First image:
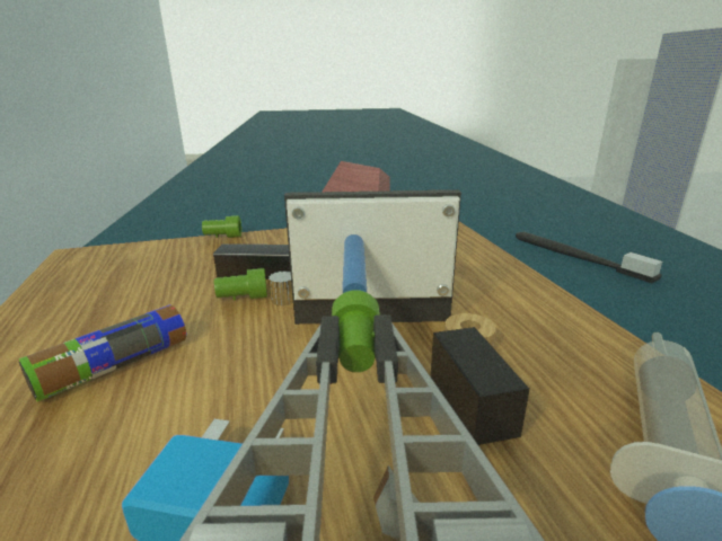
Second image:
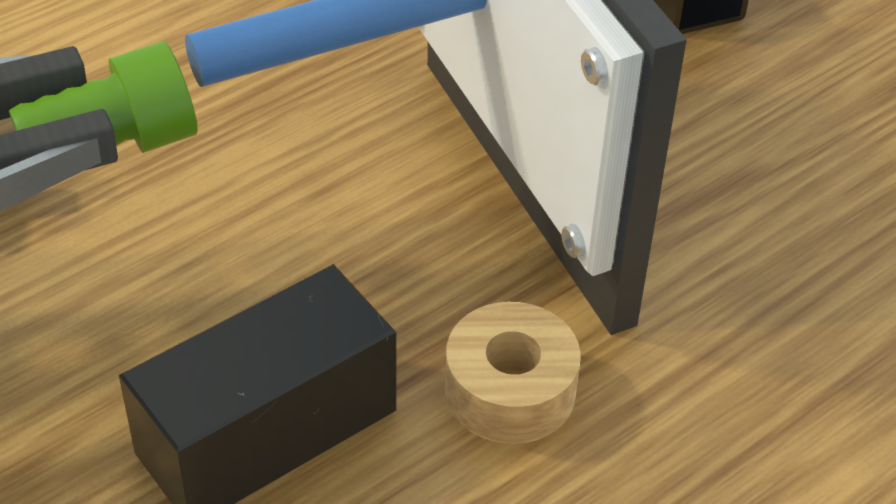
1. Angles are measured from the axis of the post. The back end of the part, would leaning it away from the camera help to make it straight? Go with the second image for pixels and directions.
No
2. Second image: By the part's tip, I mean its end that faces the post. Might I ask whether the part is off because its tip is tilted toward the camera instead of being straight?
Yes
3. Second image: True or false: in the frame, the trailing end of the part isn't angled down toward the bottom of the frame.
False
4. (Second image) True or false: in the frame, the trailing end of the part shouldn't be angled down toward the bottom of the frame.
True
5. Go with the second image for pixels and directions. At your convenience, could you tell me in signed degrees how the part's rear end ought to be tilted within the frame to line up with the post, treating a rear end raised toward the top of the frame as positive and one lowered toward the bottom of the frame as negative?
+3.0°
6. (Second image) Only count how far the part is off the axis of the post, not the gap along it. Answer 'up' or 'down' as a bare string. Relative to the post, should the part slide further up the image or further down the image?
up
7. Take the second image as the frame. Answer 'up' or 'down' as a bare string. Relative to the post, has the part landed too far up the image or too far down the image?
down
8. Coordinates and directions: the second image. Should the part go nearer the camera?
Yes
